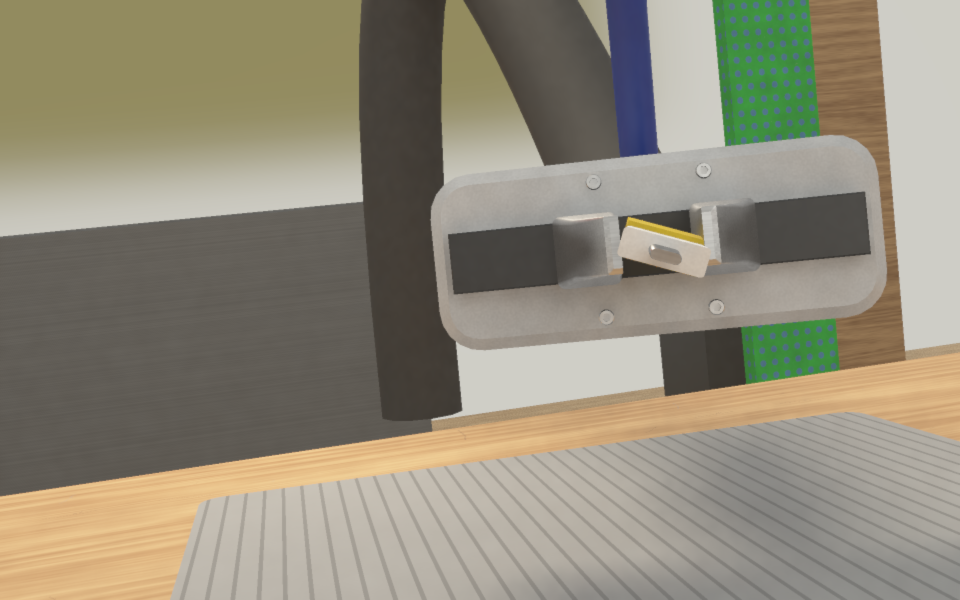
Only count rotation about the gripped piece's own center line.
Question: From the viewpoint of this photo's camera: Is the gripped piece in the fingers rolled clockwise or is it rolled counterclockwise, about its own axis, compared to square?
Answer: clockwise
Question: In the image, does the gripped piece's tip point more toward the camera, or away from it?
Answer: toward
